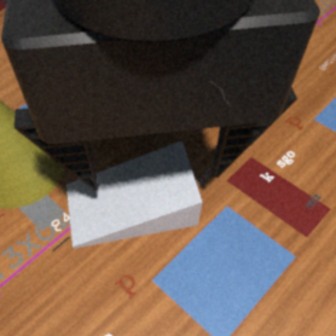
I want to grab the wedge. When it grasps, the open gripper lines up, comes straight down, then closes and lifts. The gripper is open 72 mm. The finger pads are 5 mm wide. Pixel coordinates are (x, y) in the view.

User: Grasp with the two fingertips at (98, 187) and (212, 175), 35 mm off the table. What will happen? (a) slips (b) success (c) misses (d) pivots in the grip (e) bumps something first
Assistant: c
